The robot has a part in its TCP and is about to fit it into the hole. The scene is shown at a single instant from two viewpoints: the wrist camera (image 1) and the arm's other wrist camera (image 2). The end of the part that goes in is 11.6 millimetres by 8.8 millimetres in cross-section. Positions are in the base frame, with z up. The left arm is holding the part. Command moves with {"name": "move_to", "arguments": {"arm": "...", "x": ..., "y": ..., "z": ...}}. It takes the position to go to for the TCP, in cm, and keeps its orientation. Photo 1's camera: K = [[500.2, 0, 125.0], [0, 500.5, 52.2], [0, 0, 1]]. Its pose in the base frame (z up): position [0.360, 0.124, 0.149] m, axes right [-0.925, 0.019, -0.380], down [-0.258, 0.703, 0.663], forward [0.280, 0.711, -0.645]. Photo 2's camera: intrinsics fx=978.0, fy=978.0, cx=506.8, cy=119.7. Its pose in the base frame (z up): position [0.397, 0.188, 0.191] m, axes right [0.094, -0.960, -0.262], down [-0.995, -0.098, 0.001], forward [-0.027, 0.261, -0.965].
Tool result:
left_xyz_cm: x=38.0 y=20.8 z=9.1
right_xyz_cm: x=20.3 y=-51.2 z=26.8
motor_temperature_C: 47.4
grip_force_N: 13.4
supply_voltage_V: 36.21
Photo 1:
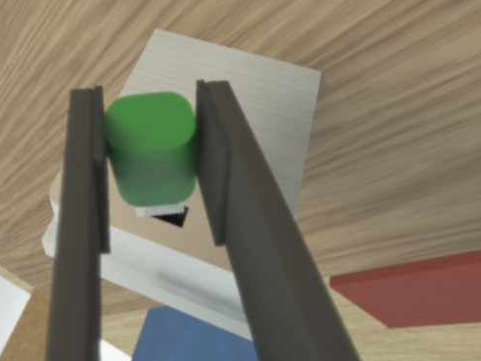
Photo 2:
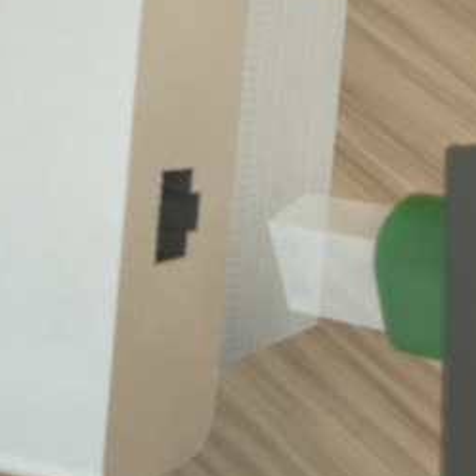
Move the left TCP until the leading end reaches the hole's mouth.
{"name": "move_to", "arguments": {"arm": "left", "x": 38.0, "y": 23.0, "z": 8.1}}
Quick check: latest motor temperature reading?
47.4 C
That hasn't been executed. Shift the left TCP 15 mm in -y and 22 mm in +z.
{"name": "move_to", "arguments": {"arm": "left", "x": 38.0, "y": 19.3, "z": 11.3}}
